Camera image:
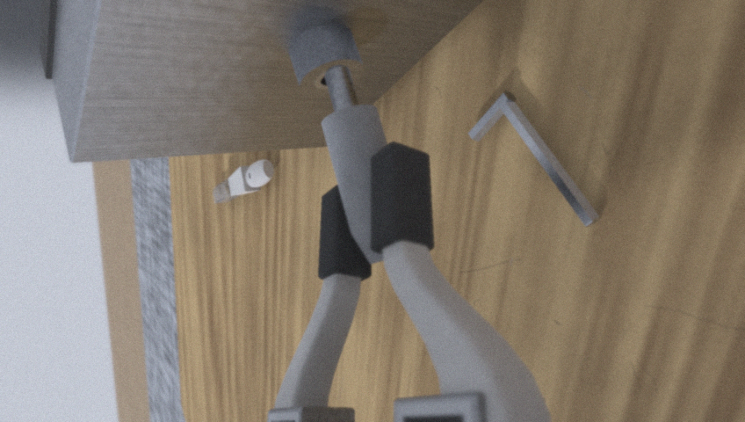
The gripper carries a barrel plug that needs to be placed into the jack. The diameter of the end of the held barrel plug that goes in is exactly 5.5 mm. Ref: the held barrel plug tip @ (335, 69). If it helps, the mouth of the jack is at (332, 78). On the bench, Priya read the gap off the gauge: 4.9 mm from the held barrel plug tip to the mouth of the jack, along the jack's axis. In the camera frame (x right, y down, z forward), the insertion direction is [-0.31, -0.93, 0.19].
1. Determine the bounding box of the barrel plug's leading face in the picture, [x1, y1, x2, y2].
[327, 64, 344, 73]
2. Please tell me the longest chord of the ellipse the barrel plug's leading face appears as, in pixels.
18
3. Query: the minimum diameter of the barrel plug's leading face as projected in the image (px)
8
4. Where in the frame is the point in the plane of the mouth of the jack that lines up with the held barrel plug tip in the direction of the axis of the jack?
(329, 49)
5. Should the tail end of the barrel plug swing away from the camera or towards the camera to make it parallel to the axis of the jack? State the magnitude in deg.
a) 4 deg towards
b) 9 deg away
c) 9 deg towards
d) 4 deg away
a
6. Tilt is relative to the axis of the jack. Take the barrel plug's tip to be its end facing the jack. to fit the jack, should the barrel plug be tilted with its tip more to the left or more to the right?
left
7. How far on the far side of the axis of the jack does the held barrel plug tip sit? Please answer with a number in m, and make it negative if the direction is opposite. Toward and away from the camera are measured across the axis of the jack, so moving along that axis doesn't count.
-0.0133
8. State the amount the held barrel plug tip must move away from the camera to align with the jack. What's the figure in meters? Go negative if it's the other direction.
0.0133
